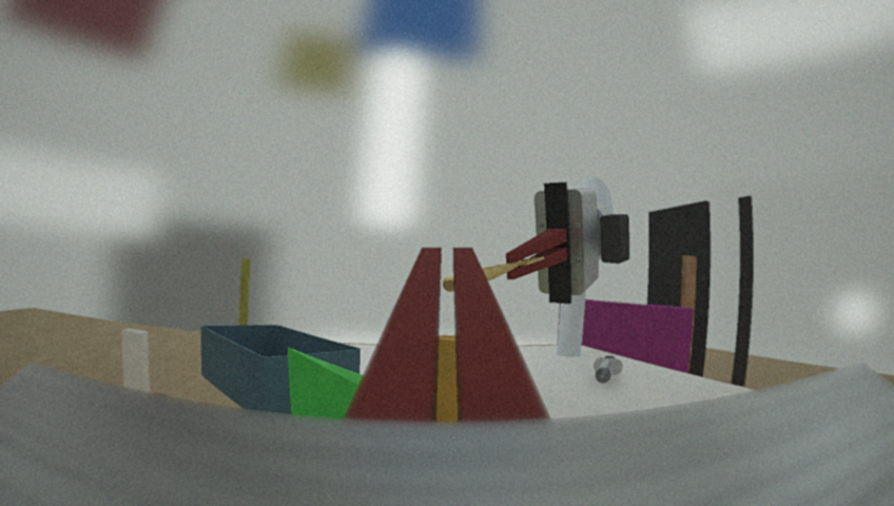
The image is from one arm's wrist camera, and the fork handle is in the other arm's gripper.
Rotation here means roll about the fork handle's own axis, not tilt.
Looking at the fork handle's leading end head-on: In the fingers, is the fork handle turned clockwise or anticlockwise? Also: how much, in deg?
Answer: 6.4° anticlockwise
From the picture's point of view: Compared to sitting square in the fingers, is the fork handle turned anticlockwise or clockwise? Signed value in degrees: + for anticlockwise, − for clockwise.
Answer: +6.4
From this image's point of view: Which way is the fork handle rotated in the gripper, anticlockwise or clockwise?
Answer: anticlockwise
